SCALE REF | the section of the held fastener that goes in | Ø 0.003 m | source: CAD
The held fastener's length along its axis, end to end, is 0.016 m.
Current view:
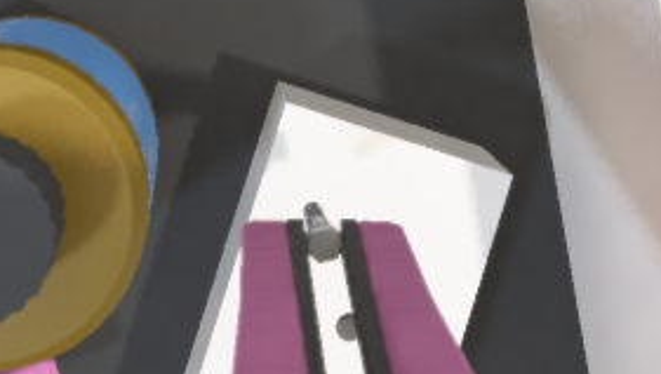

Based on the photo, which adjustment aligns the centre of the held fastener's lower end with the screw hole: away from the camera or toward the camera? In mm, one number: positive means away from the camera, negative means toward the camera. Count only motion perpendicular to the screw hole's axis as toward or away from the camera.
23.1
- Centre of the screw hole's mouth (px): (349, 327)
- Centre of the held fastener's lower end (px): (312, 211)
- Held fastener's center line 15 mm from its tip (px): (323, 242)
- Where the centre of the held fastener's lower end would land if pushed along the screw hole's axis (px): (304, 187)
